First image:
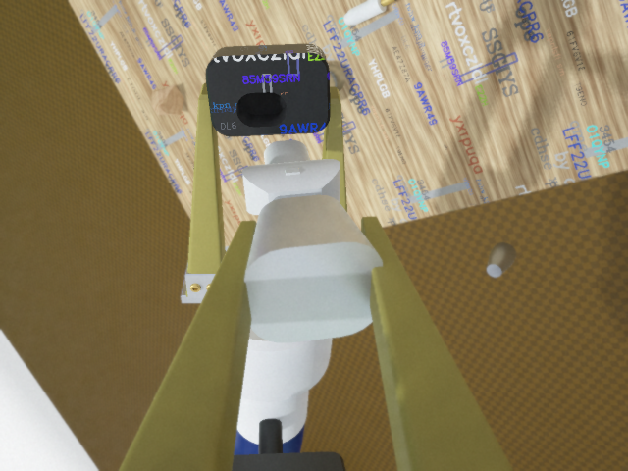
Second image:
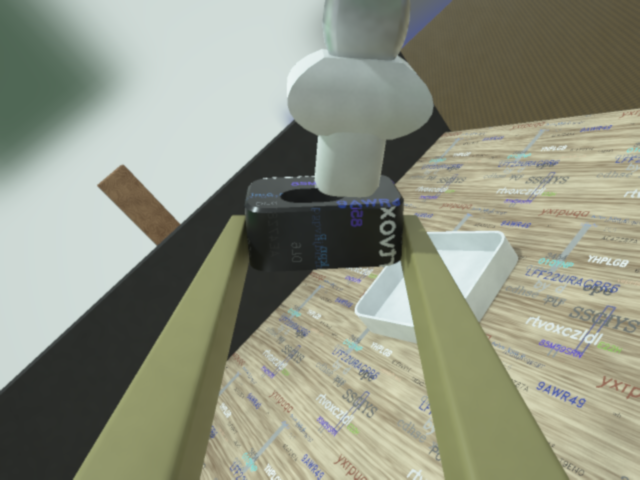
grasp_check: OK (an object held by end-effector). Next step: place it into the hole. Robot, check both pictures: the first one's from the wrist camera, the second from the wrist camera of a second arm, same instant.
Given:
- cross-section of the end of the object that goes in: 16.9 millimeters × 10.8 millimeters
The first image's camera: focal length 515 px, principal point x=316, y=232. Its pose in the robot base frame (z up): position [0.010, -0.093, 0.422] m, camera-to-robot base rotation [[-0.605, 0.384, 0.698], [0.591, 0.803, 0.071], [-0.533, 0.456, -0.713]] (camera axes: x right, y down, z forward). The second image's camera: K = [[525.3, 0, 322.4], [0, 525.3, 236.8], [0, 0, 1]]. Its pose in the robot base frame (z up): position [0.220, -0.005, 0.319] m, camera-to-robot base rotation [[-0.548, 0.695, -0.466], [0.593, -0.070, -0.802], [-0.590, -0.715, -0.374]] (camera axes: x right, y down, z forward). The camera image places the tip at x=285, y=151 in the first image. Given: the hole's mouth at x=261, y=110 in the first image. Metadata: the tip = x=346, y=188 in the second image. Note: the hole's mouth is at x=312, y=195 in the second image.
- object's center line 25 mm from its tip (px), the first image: x=292, y=187
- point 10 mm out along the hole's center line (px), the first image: x=260, y=118
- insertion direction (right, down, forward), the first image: [-0.05, -0.50, 0.86]
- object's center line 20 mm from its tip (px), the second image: x=354, y=114
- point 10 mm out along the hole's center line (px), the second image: x=311, y=161
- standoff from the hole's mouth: 6.5 mm
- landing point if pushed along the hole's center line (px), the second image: x=346, y=211
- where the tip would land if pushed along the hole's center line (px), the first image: x=285, y=145

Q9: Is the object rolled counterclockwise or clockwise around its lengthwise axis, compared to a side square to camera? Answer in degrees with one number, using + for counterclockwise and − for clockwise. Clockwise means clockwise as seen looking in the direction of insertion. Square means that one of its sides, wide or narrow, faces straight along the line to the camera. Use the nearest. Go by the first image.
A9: -7

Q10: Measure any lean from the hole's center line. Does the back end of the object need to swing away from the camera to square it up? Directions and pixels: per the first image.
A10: No

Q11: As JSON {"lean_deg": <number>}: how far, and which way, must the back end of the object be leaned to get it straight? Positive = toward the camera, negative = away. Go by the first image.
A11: {"lean_deg": 8}

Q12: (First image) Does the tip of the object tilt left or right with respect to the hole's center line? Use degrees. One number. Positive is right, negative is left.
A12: -6

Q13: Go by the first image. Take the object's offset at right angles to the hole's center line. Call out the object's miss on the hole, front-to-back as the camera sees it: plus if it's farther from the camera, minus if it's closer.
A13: +13.5 mm

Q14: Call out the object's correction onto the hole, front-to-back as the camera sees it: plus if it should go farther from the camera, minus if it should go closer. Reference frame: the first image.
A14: -13.5 mm

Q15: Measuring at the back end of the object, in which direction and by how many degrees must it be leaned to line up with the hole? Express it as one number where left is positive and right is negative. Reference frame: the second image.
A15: +6°
